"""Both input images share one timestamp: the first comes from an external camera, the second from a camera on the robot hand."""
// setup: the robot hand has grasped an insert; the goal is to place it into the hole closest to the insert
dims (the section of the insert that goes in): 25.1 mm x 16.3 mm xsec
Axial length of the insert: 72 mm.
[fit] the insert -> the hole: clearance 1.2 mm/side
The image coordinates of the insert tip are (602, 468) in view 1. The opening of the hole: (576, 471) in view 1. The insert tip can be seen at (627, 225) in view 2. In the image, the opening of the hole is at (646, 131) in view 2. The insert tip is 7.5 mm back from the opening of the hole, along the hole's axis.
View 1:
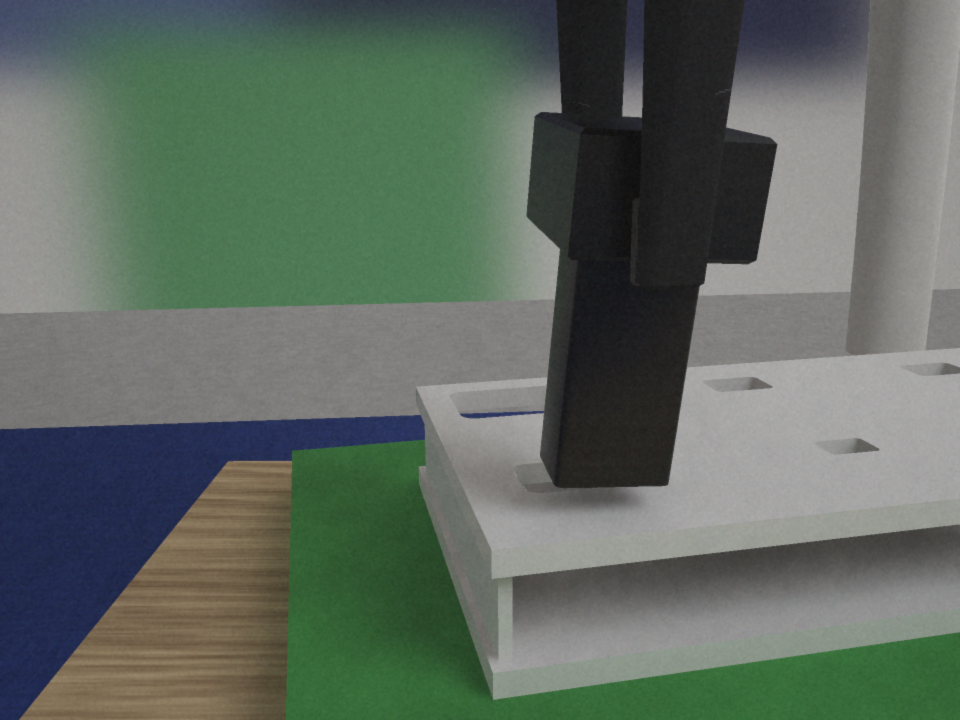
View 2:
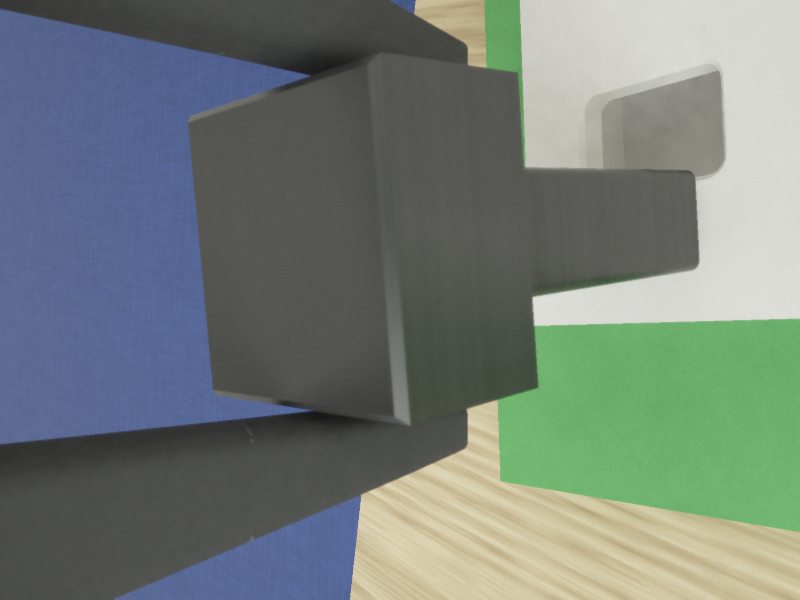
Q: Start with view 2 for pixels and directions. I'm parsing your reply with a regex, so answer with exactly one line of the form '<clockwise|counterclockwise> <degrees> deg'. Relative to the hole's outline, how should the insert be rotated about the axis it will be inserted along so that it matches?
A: counterclockwise 2.6 deg
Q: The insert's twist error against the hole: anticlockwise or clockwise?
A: The twist error is clockwise.
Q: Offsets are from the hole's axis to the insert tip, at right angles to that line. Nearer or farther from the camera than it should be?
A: nearer
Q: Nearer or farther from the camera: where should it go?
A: farther
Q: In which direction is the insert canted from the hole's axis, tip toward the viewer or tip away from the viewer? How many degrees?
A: Away, 4.9°
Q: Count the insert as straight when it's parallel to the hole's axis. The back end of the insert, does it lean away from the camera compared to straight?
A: No
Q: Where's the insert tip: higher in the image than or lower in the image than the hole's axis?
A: Lower
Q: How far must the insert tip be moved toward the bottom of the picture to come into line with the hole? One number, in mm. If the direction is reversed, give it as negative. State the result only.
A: -16.3
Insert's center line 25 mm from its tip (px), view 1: (616, 360)
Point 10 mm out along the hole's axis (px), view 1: (576, 431)
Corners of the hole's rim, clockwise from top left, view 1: (510, 462), (617, 452), (645, 481), (530, 492)
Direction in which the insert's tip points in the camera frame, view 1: [-0.06, 0.94, 0.35]
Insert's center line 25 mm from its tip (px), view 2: (539, 231)
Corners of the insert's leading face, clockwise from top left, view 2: (562, 185), (695, 168), (700, 270), (568, 274)
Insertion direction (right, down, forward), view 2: [0.76, 0.00, 0.65]
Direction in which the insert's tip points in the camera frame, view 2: [0.72, -0.10, 0.69]
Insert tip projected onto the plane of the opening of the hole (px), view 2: (651, 227)
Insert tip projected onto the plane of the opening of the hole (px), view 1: (601, 500)
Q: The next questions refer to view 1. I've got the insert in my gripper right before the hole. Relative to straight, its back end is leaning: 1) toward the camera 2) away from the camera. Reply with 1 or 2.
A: 1
